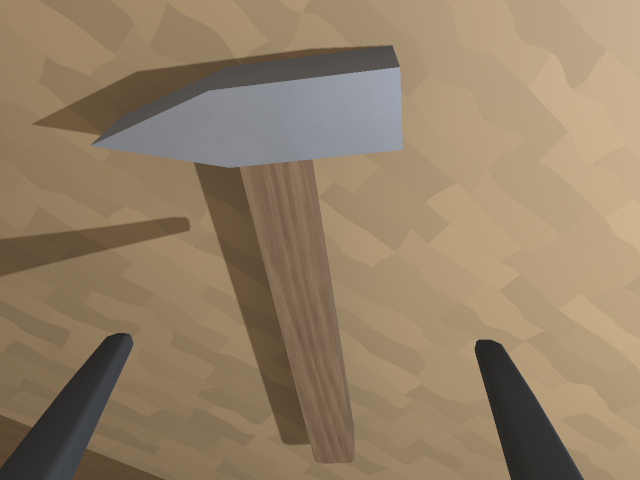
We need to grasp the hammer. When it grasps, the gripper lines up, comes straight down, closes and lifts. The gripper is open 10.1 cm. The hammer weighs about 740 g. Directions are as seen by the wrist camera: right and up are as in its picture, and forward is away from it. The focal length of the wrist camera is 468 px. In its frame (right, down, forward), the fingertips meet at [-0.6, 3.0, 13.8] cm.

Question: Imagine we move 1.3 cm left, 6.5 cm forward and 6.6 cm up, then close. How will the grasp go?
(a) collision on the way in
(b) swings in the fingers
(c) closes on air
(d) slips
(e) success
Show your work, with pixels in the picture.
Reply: Open fingertips: [163, 156] and [395, 156]
Their height above the table: 0.8 cm
Way in: clear.
The fingers overlap it by 1.5 cm from their tips.
Width at the pads: 2.7 cm
Once gripped, the pads press on it about 5° from head-on.
Weight: about 740 g
Center of mass: [281, 144], 0.9 cm horizontally from the middle of where it's gripped
The pads can hold that.
Answer: e
